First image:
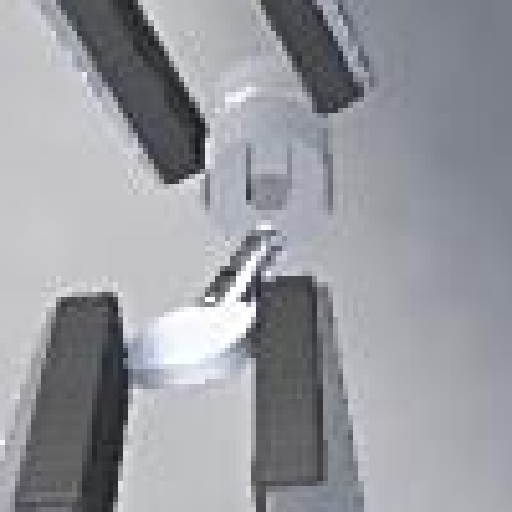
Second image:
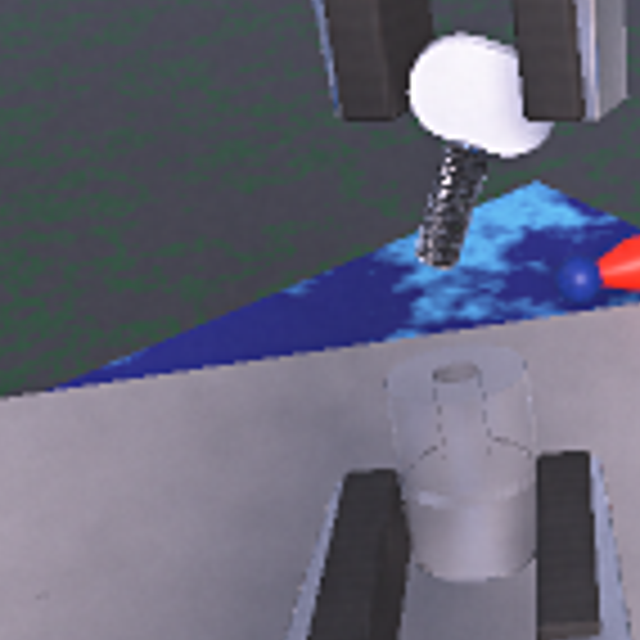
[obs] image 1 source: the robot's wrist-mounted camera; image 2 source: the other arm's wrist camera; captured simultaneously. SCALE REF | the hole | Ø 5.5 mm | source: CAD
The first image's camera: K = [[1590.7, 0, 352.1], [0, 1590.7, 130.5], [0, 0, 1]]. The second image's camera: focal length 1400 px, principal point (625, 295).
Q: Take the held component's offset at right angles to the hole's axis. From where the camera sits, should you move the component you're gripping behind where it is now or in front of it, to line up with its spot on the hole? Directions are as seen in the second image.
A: Behind

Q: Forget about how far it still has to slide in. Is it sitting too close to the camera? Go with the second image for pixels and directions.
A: Yes

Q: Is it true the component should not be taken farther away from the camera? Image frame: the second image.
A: No

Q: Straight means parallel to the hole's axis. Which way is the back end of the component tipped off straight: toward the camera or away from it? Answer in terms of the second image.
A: The back end is tipped toward the camera.

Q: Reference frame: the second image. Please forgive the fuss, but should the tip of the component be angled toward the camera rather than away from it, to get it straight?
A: Yes

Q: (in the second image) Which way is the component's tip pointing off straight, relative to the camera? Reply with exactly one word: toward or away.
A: away

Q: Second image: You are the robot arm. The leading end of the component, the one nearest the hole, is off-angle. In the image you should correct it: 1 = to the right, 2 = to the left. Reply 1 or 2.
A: 1

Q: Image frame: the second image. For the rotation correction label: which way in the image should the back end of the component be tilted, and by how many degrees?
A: Left, 21°
